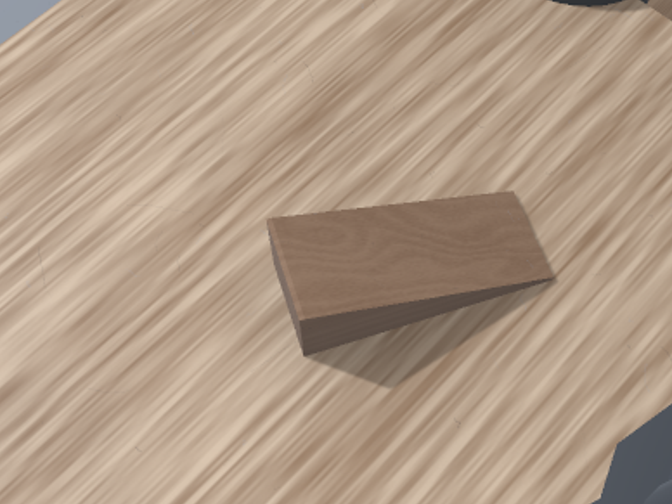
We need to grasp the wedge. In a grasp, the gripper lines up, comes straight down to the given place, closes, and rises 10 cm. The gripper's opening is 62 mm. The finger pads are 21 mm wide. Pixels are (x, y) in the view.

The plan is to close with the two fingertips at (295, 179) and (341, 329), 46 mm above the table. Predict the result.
The fingers miss it, and close on air.
